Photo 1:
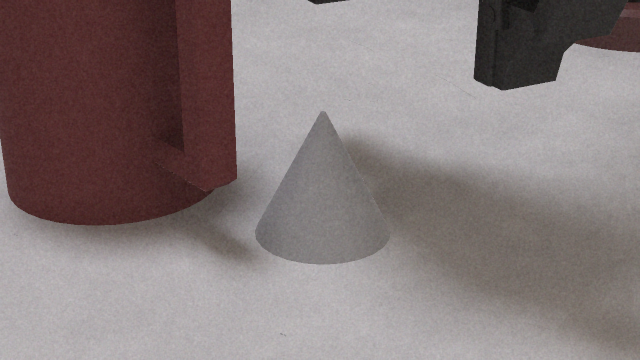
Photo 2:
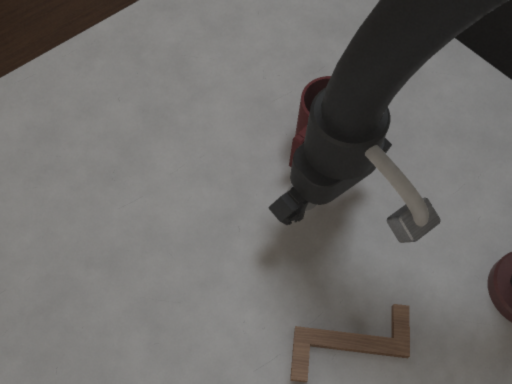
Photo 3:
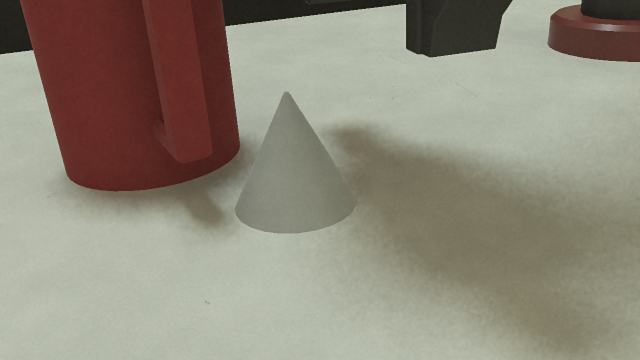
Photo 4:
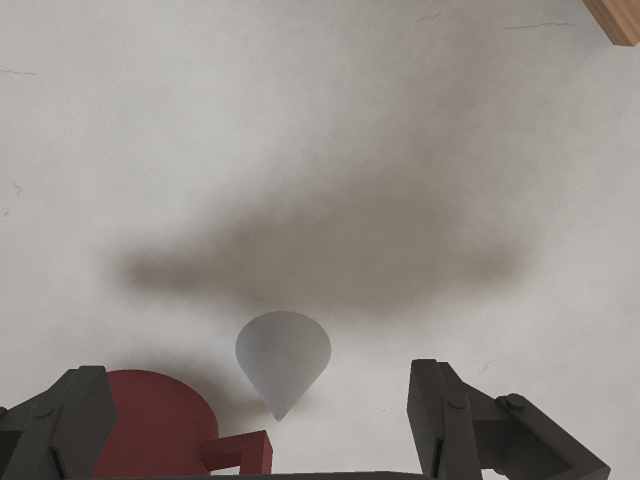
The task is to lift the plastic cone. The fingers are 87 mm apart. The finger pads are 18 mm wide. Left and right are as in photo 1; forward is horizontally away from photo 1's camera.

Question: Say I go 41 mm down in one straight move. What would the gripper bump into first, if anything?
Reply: Nothing
